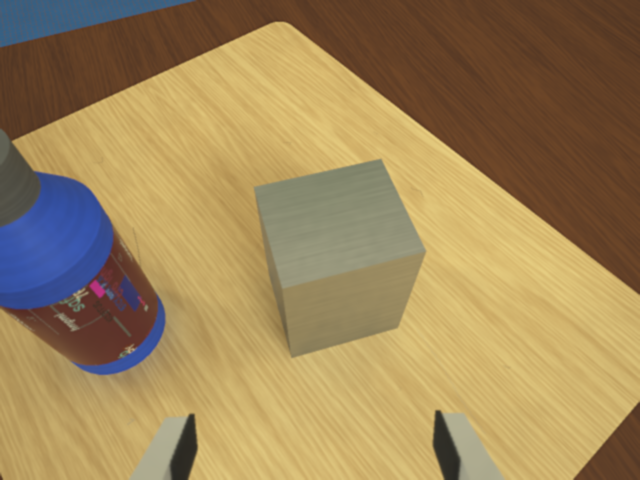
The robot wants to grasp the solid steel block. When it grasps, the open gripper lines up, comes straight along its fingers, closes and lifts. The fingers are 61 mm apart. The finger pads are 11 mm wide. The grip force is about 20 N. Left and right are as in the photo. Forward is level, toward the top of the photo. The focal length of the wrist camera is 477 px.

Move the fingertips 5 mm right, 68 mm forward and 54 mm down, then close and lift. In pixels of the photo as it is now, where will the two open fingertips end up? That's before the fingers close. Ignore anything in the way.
[257, 289] and [399, 287]

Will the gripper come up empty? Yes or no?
Yes

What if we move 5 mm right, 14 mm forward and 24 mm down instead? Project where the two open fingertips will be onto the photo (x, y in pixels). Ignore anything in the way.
[236, 401] and [428, 398]

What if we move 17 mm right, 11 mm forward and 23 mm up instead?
[256, 358] and [520, 355]

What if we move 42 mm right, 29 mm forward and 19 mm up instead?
[362, 295] and [597, 292]

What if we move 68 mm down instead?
[234, 467] and [396, 465]

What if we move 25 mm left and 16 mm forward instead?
[115, 368] and [336, 365]

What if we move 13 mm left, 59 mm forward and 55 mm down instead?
[213, 308] and [358, 306]

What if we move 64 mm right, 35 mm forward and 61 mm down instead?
[400, 371] and [550, 369]

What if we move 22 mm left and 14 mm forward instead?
[124, 376] and [348, 373]
